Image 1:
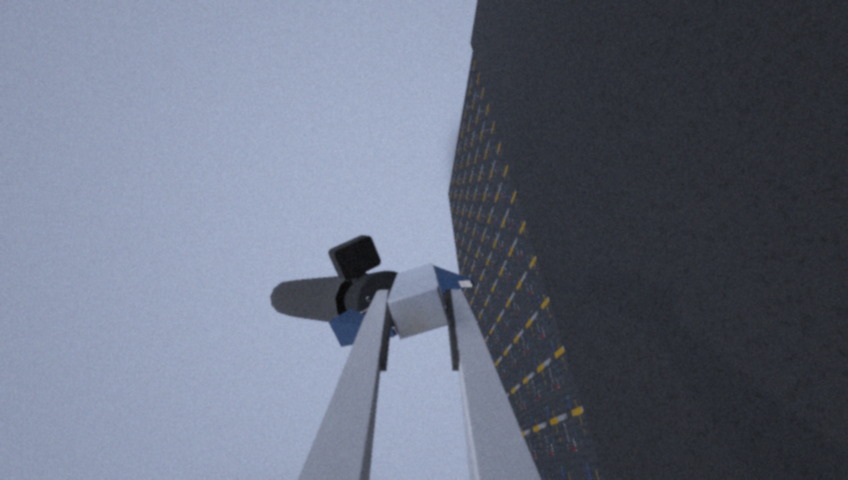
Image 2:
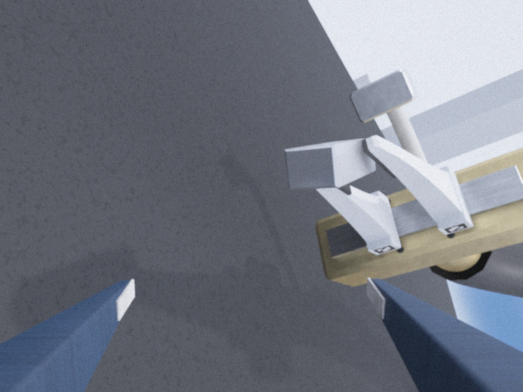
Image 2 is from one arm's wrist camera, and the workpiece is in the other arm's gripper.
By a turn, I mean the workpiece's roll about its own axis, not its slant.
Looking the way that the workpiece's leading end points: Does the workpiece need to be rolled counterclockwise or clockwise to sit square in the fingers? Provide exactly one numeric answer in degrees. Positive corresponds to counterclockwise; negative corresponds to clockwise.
-18
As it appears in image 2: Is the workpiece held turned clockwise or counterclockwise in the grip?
clockwise
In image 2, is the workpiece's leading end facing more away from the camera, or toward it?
toward
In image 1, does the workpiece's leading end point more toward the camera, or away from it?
away
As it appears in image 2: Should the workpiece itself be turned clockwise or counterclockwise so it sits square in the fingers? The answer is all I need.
counterclockwise
